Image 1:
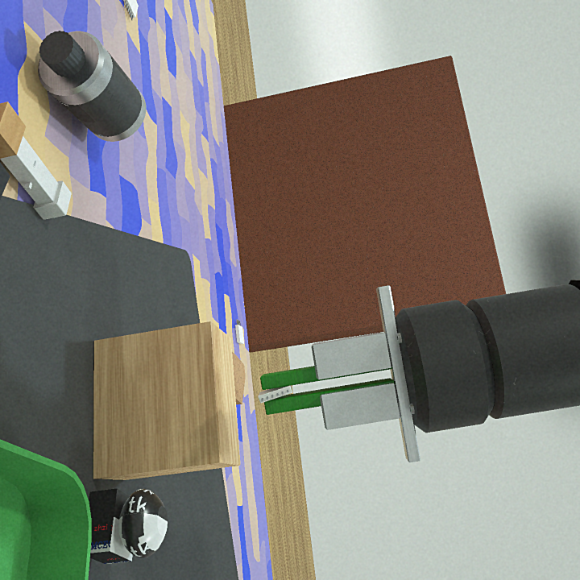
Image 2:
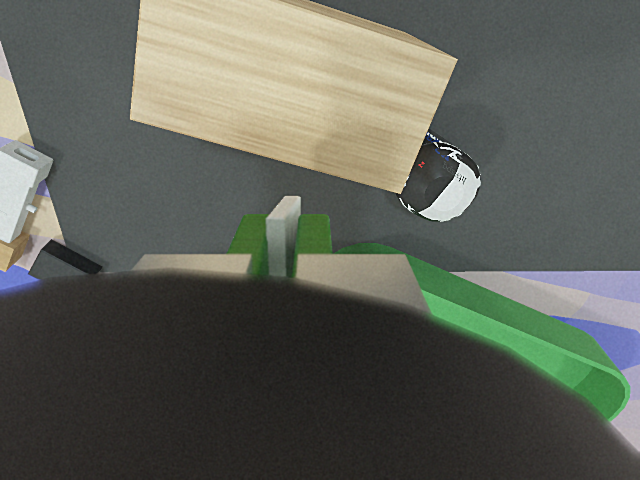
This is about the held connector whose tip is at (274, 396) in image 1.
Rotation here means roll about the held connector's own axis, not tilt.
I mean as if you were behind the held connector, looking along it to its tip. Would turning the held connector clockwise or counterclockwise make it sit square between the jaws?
counterclockwise

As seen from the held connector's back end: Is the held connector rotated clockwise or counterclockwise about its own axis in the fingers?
clockwise
